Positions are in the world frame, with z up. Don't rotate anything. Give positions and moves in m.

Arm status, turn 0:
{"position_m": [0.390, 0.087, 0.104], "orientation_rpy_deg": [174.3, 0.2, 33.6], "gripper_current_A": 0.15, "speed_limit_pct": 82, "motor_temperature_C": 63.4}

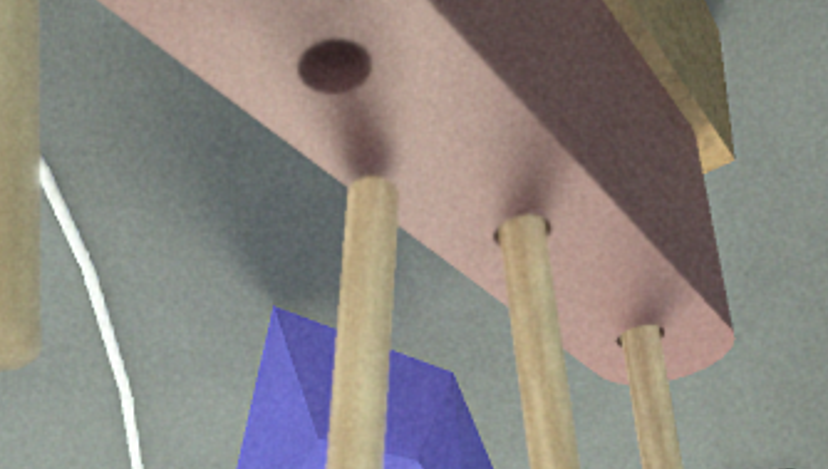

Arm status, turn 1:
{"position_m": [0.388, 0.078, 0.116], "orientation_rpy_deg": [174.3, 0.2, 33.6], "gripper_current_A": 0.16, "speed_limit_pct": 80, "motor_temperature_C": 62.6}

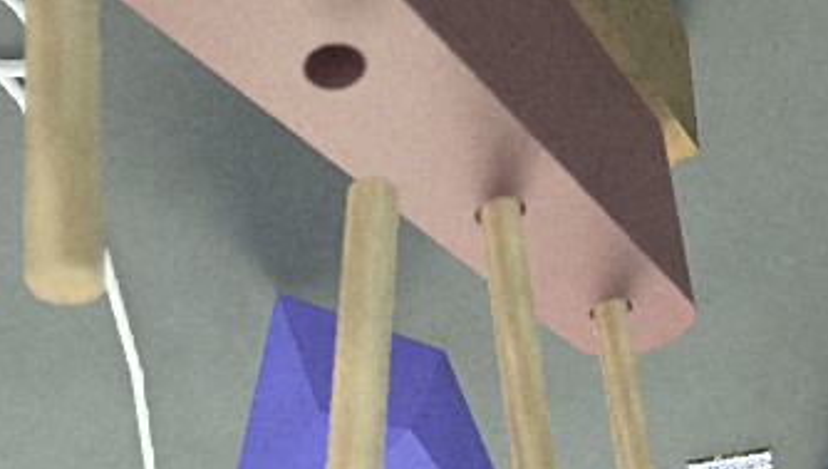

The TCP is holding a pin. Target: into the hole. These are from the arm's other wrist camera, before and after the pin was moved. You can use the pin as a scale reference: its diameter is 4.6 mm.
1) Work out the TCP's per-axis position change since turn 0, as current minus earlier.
[-0.002, -0.009, 0.012]
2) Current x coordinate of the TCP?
0.388
